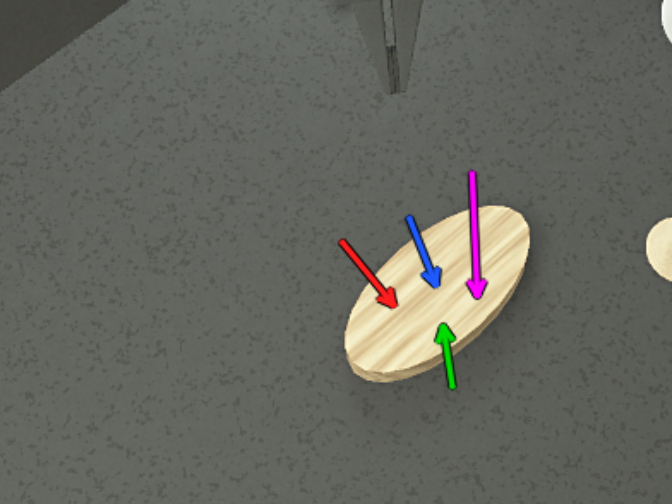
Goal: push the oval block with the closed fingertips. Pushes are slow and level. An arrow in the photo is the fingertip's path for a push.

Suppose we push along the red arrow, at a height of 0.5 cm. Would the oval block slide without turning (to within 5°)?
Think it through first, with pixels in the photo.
The push goes from (342, 242) to (393, 304).
In the photo, it goes mostly down.
The center of mass is at (439, 292).
The push's line passes left of the center of mass.
Pushing down, left of the center of mass, turns it counterclockwise.
Answer: No
